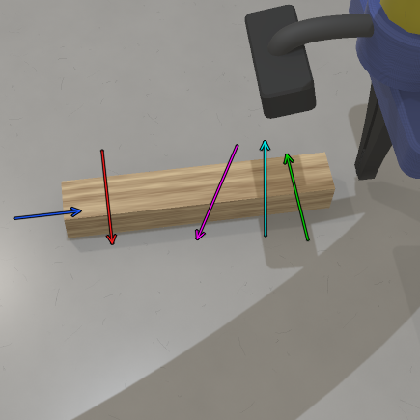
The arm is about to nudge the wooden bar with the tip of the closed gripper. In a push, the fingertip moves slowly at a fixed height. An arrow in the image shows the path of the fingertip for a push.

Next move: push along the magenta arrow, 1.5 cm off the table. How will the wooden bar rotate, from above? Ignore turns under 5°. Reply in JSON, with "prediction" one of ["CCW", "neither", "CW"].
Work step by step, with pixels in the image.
The push goes from [237, 145] to [197, 238].
In the image, it goes mostly down.
The center of mass is at [197, 194].
The push's line passes right of the center of mass.
Pushing down, right of the center of mass, turns it clockwise.
Answer: {"prediction": "CW"}
